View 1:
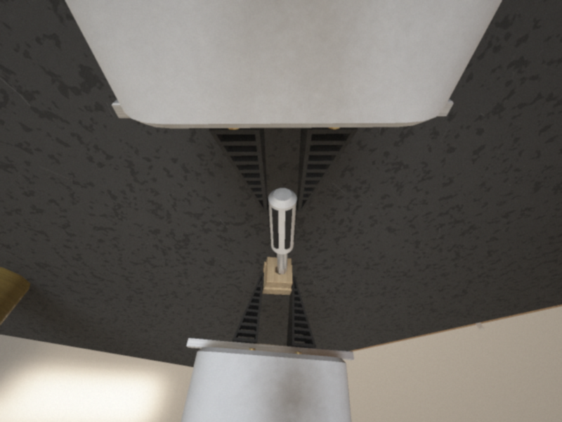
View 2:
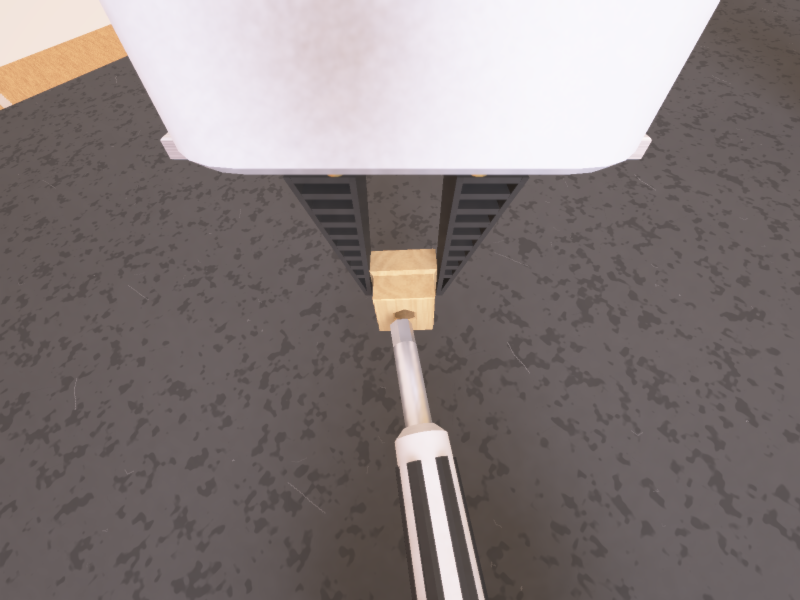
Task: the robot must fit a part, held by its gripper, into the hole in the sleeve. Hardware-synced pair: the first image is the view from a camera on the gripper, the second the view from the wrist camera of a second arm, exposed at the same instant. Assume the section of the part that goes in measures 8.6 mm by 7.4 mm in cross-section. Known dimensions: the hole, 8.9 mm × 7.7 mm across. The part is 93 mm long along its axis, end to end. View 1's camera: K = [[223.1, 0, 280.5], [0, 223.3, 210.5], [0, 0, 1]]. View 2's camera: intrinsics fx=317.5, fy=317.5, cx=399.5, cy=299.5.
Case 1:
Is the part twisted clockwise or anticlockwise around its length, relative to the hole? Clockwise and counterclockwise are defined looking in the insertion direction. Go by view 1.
anticlockwise
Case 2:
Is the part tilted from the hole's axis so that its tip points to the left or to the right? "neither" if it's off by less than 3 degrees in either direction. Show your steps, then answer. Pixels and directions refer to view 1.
Tip at (282,270)
50 mm back along its center line: (282,237)
If it were straight, that would be at (292,237)
The difference has a component of 9.7 px to the left
At about 1.4 px/mm, that's 9.7 / 1.4 = 6.9 mm
Its tail end leans asin(6.9 / 50) = 8° that way, so its tip points to the right
=> right
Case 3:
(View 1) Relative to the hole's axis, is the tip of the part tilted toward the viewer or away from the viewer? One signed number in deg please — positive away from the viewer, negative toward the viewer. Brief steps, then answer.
Tip at (282,270)
50 mm back along its center line: (282,237)
If it were straight, that would be at (292,237)
The difference has a component of 2.7 px toward the viewer
At about 1.13 px/mm, that's 2.7 / 1.13 = 2.4 mm
Its tail end leans asin(2.4 / 50) = 3° that way, so its tip points away from the viewer
=> 3
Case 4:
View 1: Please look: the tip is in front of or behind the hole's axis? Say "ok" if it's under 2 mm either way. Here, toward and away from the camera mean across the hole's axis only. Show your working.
View 1: tip at (282,270), hole at (279,269)
View 2: tip at (400,323), hole at (405,316)
Let g be the gap along the axis, d the offset away from view 1's camera, and s the offset to the right in view 1
s ≈ 2.5 mm
In view 1 it looks -0.2 mm out along the axis: 0.48 g + 0.88 d - 0.01 s = -0.2
In view 2 it looks 2.6 mm out along the axis: 0.86 g + 0.49 d - 0.13 s = 2.6
Solving: g = 5.1 mm, d = -3.0 mm
=> in front
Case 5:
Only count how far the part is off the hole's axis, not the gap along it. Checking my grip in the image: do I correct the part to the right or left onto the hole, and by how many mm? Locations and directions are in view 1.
Left, 2.5 mm
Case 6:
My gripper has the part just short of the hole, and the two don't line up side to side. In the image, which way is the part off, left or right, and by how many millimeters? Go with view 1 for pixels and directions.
Right, 2.5 mm
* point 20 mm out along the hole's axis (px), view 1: (282,258)
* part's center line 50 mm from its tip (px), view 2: (426,469)
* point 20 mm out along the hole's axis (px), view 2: (405,363)
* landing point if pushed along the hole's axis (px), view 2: (400,311)
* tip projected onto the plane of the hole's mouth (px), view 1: (281,273)
